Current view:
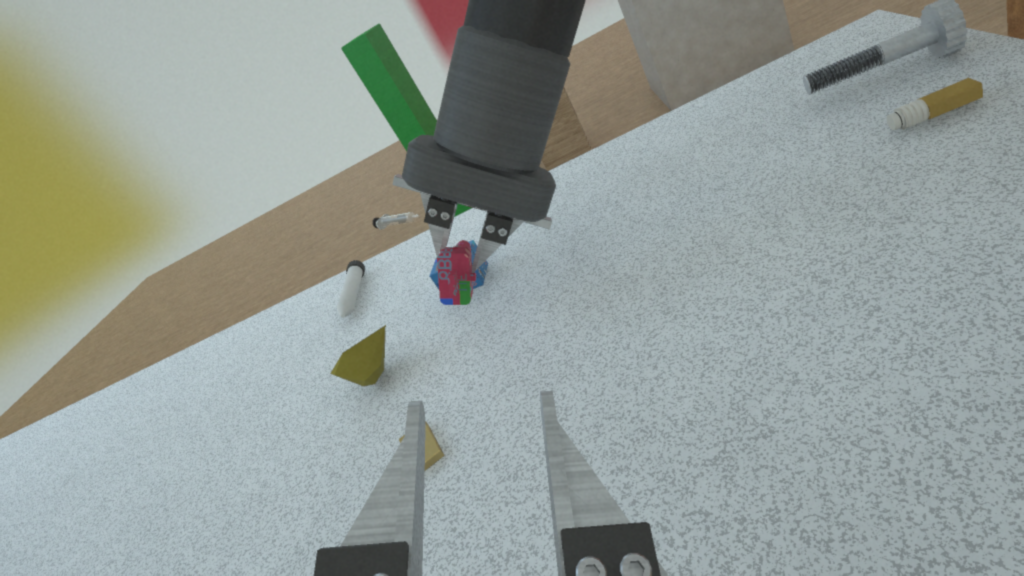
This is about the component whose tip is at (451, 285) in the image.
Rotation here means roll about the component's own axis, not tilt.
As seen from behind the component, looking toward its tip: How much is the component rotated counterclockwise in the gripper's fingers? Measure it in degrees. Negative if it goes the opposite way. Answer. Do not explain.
-17
